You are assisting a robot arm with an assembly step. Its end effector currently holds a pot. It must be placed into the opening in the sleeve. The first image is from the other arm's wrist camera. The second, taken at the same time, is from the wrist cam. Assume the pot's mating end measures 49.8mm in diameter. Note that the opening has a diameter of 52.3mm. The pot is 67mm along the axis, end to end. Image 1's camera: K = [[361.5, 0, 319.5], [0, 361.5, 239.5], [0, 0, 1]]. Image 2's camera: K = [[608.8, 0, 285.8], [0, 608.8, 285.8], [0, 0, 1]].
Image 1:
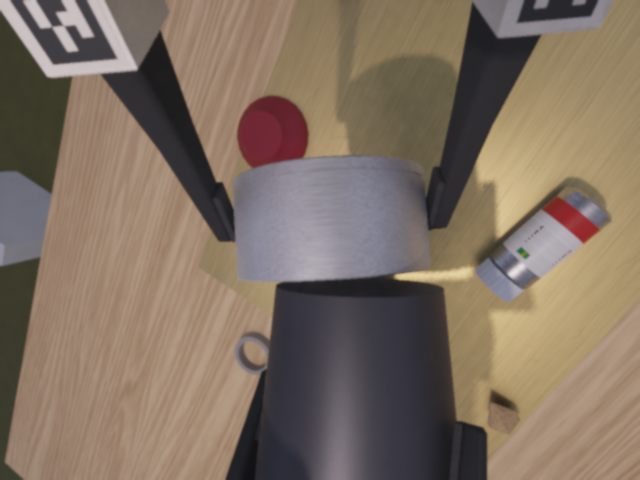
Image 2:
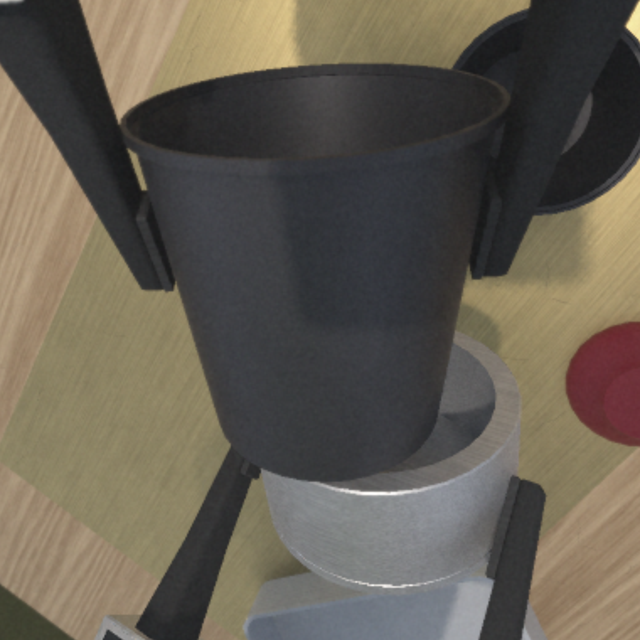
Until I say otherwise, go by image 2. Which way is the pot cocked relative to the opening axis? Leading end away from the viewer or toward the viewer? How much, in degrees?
1° away
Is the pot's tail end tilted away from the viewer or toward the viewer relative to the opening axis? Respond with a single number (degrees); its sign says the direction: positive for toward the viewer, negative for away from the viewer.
1
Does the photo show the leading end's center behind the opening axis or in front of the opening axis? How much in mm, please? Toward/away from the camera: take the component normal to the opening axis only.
5.4 mm in front
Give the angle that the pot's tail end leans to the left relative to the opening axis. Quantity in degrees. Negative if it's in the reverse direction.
-4
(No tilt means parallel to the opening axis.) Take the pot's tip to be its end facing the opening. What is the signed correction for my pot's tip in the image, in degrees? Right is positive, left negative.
4°
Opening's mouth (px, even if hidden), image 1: (333, 272)
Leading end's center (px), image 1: (358, 285)
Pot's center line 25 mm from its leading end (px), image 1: (357, 367)
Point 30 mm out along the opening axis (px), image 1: (338, 362)
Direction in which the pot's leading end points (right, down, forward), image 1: [0.01, -1.00, 0.01]
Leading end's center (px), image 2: (326, 397)
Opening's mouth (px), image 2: (379, 389)
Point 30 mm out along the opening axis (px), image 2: (369, 279)
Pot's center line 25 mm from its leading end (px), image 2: (321, 304)
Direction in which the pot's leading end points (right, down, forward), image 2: [0.07, 0.87, 0.49]
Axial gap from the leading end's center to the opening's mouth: 3.6 mm
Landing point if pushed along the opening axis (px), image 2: (328, 409)
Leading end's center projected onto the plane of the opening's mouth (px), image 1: (357, 273)
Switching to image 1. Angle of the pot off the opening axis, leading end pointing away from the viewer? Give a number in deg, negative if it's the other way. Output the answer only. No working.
-1
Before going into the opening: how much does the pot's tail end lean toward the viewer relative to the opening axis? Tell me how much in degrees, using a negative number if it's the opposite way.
-1
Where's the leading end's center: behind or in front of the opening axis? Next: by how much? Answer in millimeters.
11.1 mm in front
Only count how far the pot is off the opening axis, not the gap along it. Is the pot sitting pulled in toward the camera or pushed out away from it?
Pulled in toward the camera, 11.1 mm.
